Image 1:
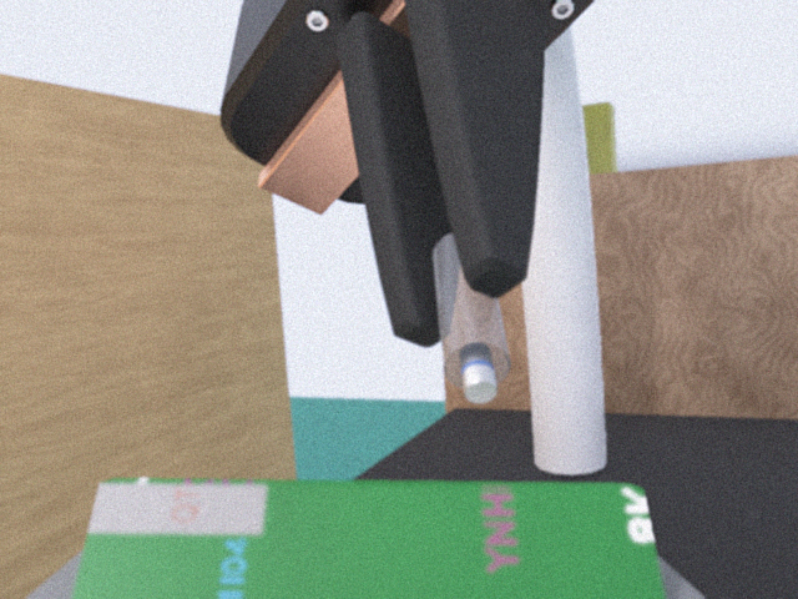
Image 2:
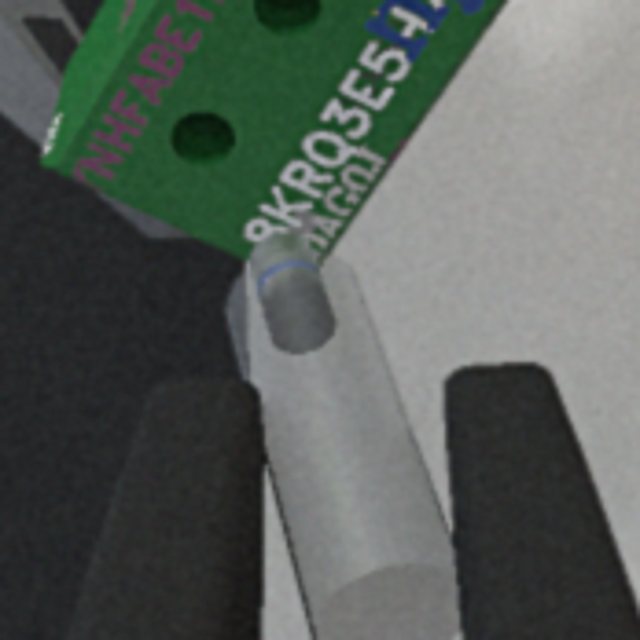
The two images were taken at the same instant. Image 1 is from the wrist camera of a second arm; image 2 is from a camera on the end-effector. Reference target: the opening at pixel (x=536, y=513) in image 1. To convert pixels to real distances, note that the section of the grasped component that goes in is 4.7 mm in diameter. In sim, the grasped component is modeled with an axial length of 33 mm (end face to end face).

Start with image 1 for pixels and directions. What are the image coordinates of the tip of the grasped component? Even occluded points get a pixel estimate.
(480, 392)
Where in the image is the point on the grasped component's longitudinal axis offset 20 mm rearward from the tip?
(467, 302)
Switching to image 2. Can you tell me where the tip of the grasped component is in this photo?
(280, 255)
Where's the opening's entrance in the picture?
(202, 139)
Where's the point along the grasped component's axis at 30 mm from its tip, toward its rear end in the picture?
(380, 577)
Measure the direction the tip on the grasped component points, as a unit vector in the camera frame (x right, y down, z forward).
[-0.23, -0.57, 0.79]
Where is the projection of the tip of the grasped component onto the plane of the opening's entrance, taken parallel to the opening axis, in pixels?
(284, 122)
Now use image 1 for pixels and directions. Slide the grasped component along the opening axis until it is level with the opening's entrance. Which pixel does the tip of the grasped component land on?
(491, 527)
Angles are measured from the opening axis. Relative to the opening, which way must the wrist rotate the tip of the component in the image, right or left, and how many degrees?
Left, 3 degrees
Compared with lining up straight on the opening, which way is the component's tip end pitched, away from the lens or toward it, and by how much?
Toward the lens, 14°
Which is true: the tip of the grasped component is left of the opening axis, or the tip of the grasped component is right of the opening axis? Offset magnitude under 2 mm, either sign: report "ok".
left
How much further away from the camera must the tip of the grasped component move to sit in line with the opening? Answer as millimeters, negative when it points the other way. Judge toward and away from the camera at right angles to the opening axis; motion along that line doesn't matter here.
-4
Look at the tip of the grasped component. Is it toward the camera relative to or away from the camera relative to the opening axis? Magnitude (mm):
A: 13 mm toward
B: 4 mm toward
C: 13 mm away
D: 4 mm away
D
